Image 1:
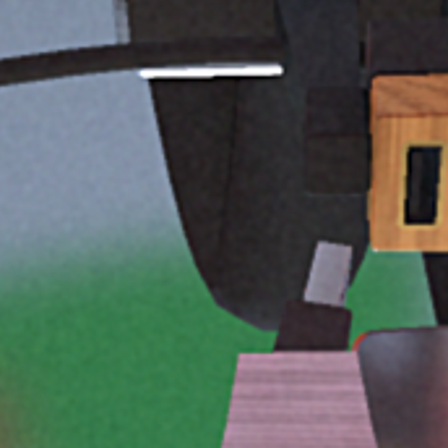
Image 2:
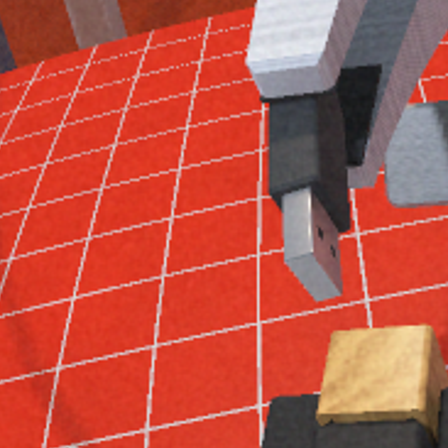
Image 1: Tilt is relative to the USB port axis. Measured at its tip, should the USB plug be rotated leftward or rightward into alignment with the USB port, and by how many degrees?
Leftward, 11°
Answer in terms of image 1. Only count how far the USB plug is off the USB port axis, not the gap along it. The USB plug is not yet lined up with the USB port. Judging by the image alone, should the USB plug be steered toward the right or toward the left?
Toward the right
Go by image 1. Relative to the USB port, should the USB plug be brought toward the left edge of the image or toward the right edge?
It should be brought toward the right edge.
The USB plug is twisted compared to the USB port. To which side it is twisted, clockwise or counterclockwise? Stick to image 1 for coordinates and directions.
Clockwise
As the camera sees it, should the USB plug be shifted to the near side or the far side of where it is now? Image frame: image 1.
the near side
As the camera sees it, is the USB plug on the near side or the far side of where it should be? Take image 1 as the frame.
the far side
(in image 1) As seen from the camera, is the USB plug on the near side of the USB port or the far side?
far
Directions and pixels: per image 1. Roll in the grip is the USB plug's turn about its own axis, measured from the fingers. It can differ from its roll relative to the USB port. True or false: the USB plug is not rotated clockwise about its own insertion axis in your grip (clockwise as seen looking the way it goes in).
False
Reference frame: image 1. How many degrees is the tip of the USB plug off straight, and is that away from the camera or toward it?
10°, toward the camera
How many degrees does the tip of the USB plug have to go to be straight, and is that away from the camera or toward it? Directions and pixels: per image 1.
10°, away from the camera
